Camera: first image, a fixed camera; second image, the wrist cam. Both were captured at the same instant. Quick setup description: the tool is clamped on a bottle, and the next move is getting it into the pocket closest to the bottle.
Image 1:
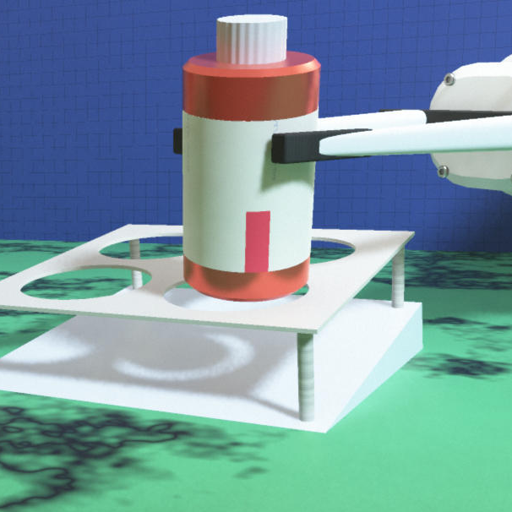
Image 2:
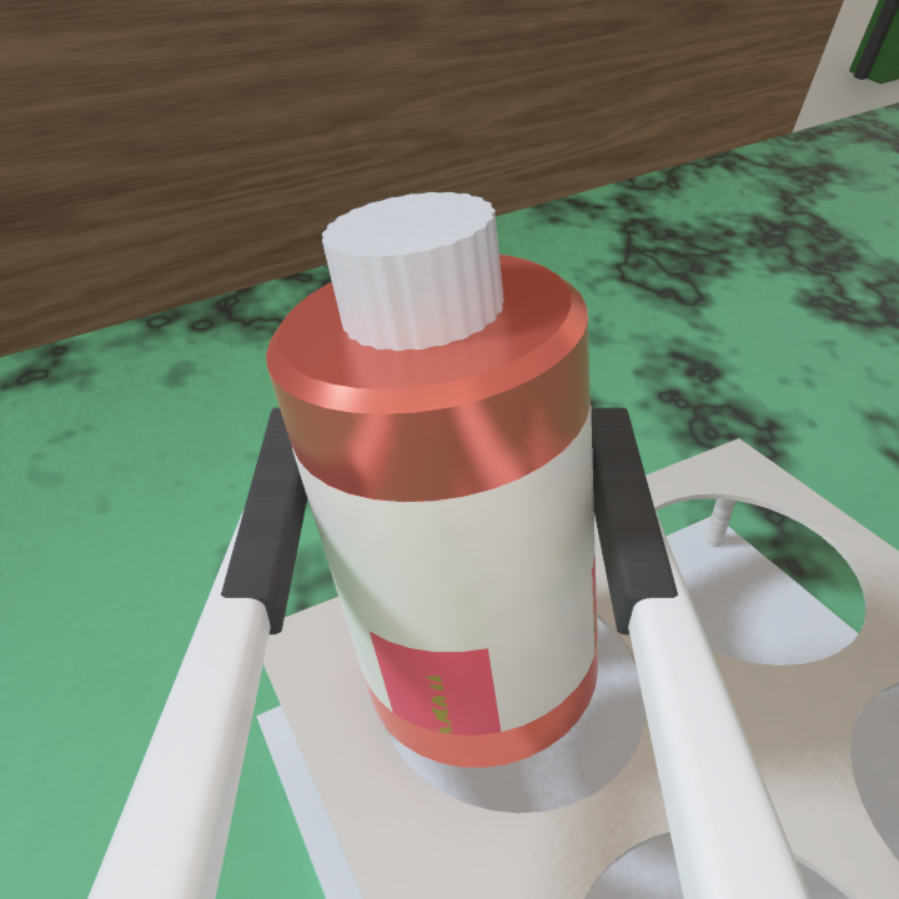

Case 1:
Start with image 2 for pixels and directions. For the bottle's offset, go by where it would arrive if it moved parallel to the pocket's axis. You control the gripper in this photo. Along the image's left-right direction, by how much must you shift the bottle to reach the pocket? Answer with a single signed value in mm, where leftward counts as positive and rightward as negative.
-6 mm
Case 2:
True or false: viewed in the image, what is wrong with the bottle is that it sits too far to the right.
False
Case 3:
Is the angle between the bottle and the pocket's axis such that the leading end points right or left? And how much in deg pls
8° right
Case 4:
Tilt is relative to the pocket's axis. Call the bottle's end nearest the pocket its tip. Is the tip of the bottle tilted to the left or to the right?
The tip is tilted to the right.
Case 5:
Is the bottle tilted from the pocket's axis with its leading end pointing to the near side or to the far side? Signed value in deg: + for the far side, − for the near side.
-1
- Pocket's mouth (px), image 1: [235, 290]
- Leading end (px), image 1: [245, 280]
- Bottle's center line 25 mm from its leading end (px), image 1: [247, 210]
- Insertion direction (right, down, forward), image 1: [0.08, 0.95, 0.29]
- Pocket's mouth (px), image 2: [511, 681]
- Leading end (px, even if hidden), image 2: [482, 668]
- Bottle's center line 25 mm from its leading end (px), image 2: [467, 574]
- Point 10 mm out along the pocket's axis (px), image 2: [513, 649]
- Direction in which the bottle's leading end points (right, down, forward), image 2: [0.13, 0.80, 0.58]
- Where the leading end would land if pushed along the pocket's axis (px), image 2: [482, 682]
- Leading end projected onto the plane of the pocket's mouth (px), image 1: [245, 292]
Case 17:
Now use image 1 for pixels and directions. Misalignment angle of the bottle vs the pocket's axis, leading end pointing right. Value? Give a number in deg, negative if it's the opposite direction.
-3
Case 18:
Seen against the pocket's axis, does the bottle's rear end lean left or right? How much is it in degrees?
3° right
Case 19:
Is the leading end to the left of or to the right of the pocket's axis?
Right
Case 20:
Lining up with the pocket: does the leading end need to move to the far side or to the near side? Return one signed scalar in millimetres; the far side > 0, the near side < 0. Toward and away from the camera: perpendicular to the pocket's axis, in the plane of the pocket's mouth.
4
